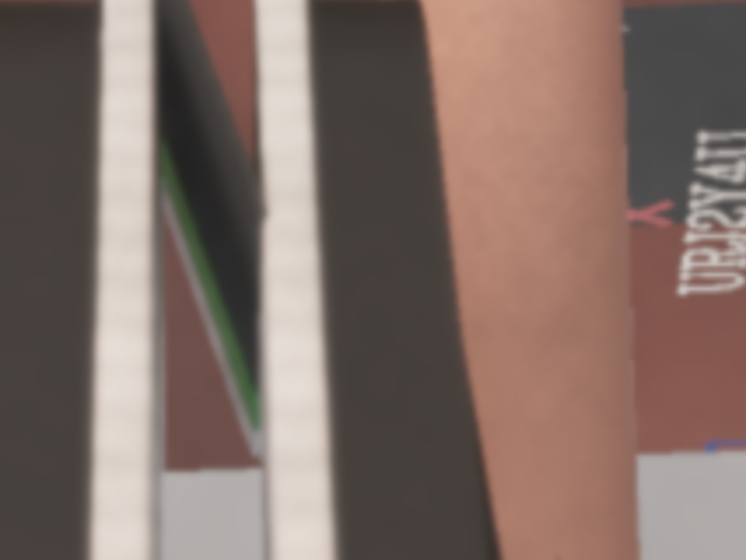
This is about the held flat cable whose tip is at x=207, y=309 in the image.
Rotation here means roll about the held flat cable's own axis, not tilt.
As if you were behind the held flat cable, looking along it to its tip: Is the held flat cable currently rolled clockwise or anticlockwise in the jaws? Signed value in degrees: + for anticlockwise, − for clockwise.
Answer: 18.5
